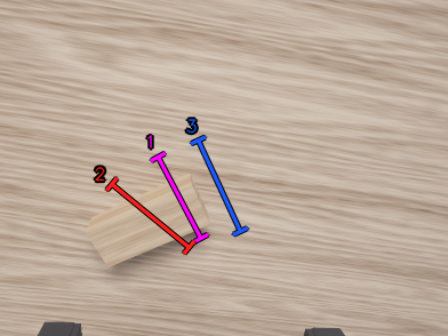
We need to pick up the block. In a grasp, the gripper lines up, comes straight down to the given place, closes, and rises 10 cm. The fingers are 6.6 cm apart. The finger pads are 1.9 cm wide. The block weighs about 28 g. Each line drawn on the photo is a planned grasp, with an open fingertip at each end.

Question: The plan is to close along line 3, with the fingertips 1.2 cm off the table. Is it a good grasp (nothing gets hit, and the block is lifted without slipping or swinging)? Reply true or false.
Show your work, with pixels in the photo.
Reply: Open fingertips: (198, 140) and (240, 231)
Way in: clear.
Between the pads: nothing. They close 0.4 cm to the side of it.
Answer: false
